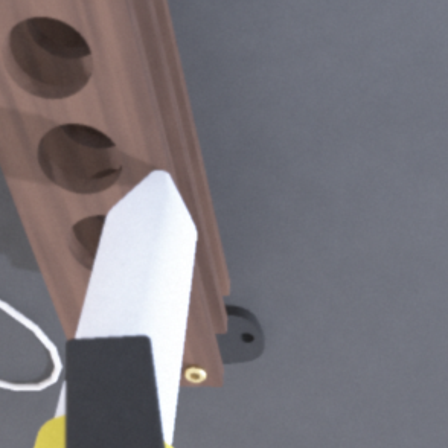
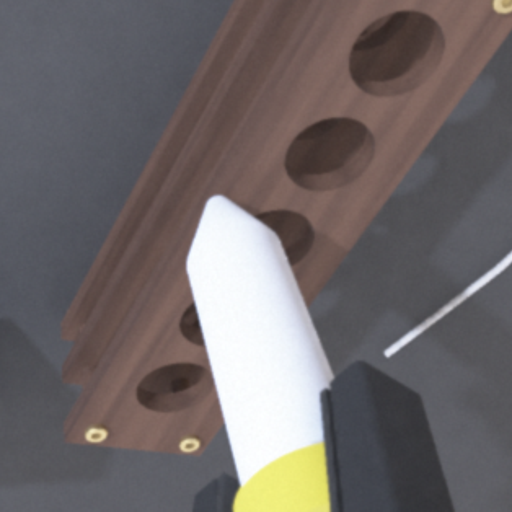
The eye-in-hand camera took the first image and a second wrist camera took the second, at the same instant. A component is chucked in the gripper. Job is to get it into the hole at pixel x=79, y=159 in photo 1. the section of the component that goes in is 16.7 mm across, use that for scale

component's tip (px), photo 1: [159, 178]
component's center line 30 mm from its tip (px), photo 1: [138, 294]
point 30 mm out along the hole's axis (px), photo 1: [41, 263]
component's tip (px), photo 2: [217, 204]
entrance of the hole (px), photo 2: [272, 242]
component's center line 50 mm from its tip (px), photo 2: [290, 431]
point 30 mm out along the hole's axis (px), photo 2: [311, 366]
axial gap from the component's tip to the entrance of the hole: 0.3 mm
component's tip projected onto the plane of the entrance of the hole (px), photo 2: [217, 203]
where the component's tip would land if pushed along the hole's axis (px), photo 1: [160, 177]
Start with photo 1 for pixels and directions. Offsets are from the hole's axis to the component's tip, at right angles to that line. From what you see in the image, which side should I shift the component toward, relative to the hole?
The left
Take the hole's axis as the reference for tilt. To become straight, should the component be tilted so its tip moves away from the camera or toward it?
It should be tilted so its tip moves away from the camera.
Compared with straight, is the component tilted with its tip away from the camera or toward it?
It's tilted with its tip toward the camera.
